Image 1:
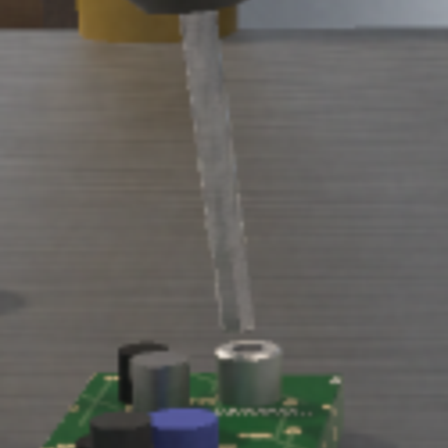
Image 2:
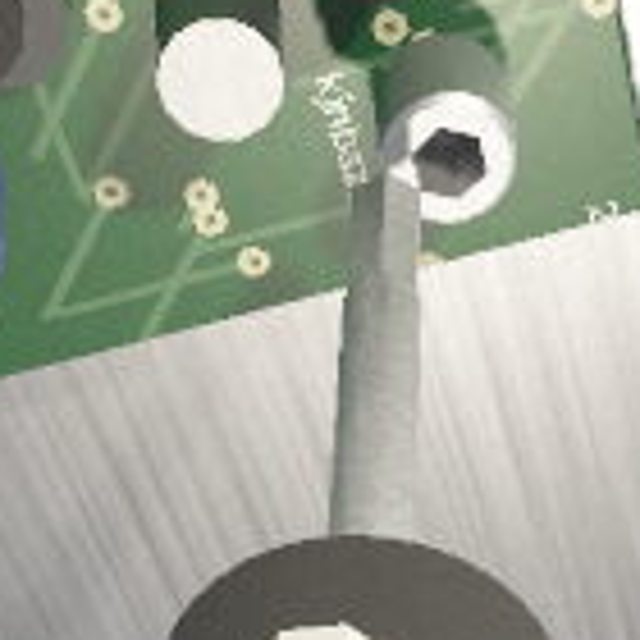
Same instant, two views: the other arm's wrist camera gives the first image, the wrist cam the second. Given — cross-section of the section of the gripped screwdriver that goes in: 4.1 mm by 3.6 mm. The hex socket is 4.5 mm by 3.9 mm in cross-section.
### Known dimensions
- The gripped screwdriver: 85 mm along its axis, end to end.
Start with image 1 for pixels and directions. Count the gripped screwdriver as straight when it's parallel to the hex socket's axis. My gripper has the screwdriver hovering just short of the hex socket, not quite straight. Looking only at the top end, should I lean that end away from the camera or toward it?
Away from the camera.
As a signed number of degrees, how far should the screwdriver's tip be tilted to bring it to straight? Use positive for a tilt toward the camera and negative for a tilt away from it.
+3°
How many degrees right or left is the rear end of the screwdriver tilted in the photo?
6° left.
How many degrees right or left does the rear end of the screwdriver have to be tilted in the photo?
6° right.
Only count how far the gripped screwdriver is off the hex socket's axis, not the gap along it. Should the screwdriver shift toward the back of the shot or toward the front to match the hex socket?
Toward the back
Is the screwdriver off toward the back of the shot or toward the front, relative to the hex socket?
Toward the front
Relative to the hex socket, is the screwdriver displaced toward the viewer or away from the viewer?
Toward the viewer
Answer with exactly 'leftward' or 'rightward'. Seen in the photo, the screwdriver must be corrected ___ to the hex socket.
rightward
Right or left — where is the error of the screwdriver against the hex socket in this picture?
Left
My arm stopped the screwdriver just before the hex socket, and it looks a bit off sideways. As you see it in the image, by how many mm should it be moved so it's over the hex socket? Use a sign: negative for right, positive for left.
-1.1 mm
